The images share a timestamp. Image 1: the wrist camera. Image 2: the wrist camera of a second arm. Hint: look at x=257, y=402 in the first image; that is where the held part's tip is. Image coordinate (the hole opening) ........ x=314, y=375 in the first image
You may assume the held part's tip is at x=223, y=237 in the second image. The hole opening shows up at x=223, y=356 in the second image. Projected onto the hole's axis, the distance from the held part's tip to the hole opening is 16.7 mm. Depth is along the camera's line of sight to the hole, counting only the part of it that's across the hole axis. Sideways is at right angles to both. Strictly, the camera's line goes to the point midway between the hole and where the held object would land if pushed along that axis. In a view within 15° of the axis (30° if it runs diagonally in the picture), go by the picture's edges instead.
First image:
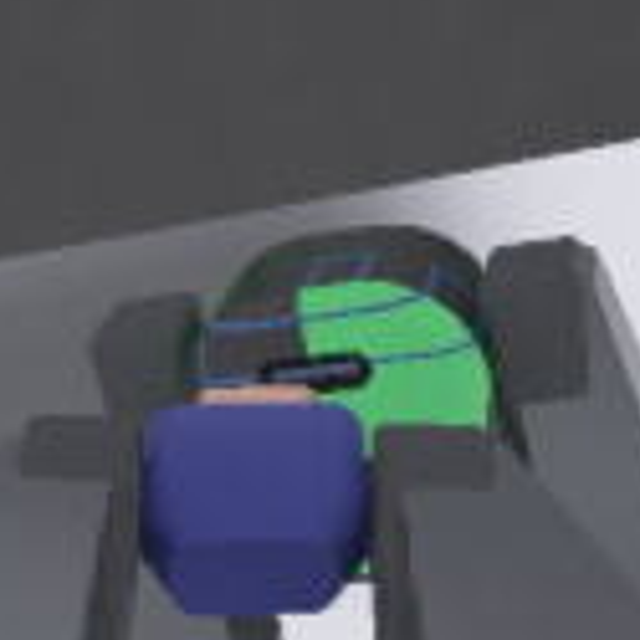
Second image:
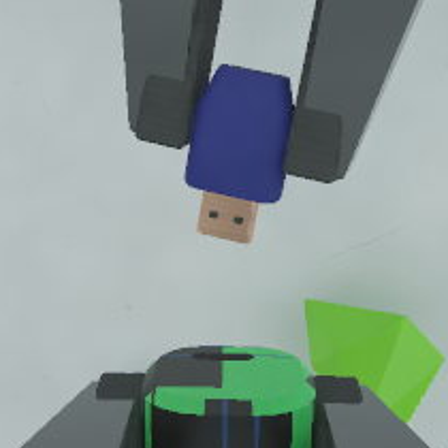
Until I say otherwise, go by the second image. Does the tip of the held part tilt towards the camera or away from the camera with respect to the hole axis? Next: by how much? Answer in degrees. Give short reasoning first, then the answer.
If it were straight, the held part would be seen about 78° from end-on
It's seen about 73° from end-on
Its tail end leans 78 - 73 = 5° towards the camera, so its tip points away from the camera
Answer: away, 5 degrees
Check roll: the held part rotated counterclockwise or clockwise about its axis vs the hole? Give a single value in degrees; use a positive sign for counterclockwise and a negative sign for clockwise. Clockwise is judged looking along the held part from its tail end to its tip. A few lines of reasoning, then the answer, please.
Across its tip, its midline runs from x=196, y=230 to x=250, y=243
Matched to the hole, that would run from x=196, y=232 to x=251, y=242
So it's rolled about 11° clockwise
Answer: -11
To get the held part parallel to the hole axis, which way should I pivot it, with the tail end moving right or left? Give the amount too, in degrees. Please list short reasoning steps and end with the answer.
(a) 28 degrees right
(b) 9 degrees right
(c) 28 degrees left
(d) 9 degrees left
Tip at x=223, y=237
20 mm back along its center line: x=248, y=102
If it were straight, that would be at x=225, y=98
The difference has a component of 23.5 px right
At about 7.12 px/mm, that's 23.5 / 7.12 = 3.3 mm
Its tail end leans asin(3.3 / 20) = 9° that way, so its tip points left
Answer: d
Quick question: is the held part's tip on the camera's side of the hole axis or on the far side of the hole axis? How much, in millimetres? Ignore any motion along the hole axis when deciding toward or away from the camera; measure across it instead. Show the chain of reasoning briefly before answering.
The second image: tip at x=223, y=237, hole at x=223, y=356
The first image: tip at x=257, y=402, hole at x=314, y=375
Let g be the gap along the axis, d the offset away from the second image's camera, and s the offset to the right in the second image
s ≈ -0.1 mm
In the second image it looks 17.2 mm out along the axis: 0.94 g + 0.33 d = 17.2
In the first image it looks 3.3 mm out along the axis: 0.4 g - 0.75 d - 0.53 s = 3.3
Solving: g = 16.7 mm, d = 4.6 mm
Answer: far side, 4.6 mm
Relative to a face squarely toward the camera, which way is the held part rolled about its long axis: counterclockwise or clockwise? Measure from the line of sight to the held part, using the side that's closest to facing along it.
clockwise
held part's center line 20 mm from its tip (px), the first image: x=254, y=543
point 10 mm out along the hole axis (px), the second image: x=224, y=289
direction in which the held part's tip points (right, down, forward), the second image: [-0.17, 0.94, 0.29]
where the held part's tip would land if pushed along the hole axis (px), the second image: x=222, y=346
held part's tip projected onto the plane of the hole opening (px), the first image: x=299, y=319
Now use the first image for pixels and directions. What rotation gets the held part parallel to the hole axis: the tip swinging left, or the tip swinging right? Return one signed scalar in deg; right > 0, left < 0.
10
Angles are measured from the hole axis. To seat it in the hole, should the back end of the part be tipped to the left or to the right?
left
